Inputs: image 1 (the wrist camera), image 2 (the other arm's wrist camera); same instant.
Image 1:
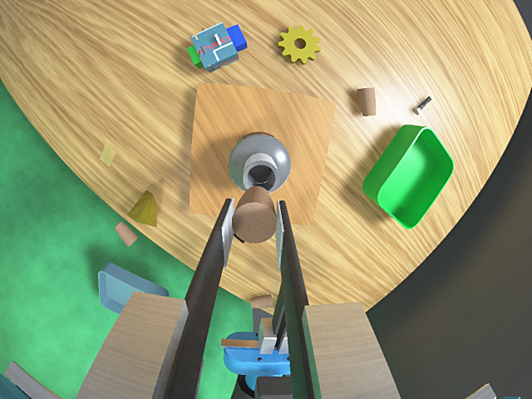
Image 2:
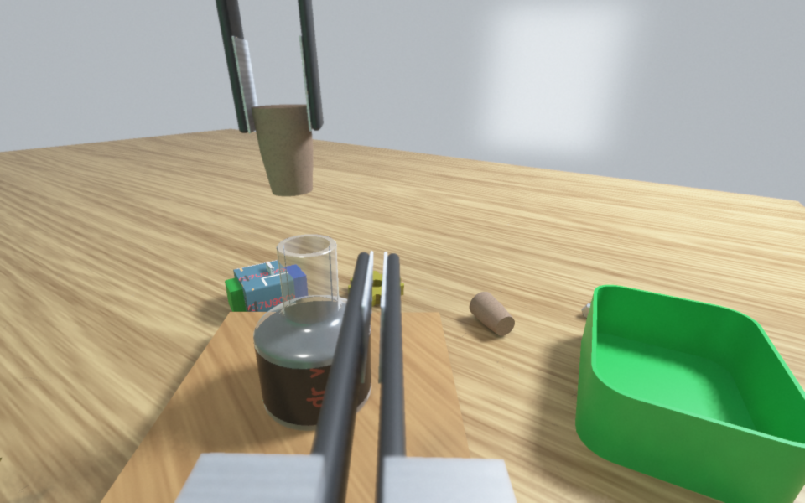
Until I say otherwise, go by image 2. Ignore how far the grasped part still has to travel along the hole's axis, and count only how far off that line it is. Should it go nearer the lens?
No
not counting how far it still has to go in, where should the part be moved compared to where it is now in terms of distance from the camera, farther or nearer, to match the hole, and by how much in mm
farther, 5.3 mm
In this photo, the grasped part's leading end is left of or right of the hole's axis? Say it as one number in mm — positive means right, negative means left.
-4.5
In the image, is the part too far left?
Yes
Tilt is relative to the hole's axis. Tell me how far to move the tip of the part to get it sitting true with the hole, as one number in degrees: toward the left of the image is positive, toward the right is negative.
2°
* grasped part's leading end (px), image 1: [256, 198]
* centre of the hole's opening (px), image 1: [261, 178]
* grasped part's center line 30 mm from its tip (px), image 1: [254, 217]
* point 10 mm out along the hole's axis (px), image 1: [261, 182]
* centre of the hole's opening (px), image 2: [306, 244]
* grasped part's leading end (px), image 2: [292, 190]
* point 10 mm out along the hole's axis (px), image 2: [305, 226]
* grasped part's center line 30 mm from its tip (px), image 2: [283, 124]
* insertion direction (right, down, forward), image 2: [-0.02, 0.92, 0.40]
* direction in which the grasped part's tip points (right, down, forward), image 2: [0.02, 0.91, 0.41]
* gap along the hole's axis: 30.1 mm
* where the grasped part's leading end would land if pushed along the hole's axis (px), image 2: [298, 249]
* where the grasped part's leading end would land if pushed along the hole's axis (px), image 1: [256, 185]
